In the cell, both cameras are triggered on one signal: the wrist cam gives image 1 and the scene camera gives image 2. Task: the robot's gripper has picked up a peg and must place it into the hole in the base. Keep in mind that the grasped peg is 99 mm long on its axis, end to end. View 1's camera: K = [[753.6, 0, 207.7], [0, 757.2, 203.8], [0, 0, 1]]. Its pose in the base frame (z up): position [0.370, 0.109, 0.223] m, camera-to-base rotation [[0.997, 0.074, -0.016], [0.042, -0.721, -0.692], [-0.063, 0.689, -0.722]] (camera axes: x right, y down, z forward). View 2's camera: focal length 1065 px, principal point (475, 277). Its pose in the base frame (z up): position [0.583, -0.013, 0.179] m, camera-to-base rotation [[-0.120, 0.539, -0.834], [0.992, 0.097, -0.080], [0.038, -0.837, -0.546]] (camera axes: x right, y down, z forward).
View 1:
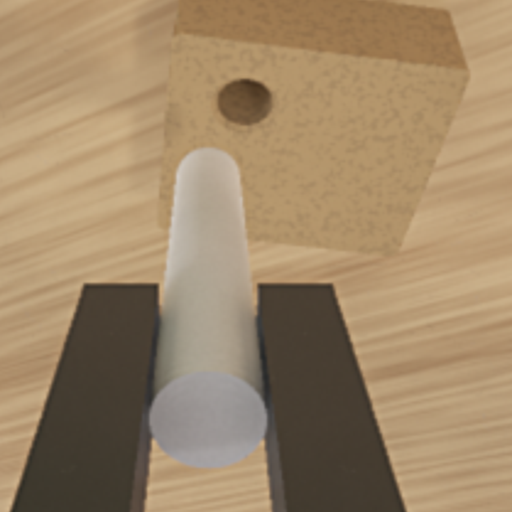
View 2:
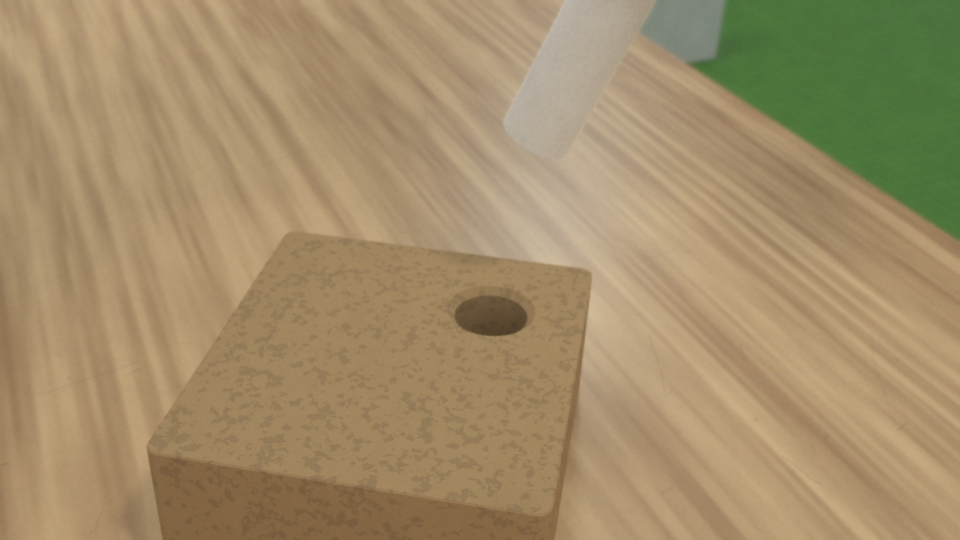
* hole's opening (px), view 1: (244, 106)
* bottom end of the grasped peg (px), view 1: (208, 177)
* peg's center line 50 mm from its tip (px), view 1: (208, 264)
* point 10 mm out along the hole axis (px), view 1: (243, 126)
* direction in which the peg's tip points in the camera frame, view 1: [0.00, -0.37, 0.93]
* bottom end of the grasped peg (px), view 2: (536, 135)
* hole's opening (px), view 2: (491, 310)
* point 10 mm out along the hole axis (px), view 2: (493, 274)
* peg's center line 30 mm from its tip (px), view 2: (599, 20)
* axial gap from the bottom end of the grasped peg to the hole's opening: 42.1 mm
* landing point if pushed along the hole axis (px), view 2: (524, 292)
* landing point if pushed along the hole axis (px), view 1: (217, 84)
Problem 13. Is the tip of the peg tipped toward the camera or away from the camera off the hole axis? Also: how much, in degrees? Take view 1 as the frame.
away, 22 degrees
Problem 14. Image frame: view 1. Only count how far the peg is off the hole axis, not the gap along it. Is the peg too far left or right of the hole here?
left
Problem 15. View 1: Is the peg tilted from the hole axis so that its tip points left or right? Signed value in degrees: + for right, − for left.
-3
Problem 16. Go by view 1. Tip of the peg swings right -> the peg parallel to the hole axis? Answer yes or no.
yes
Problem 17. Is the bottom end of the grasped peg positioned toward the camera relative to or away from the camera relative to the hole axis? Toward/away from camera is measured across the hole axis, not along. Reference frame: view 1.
toward
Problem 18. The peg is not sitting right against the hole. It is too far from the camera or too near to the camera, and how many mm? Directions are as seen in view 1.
Too near to the camera, by 7.3 mm.
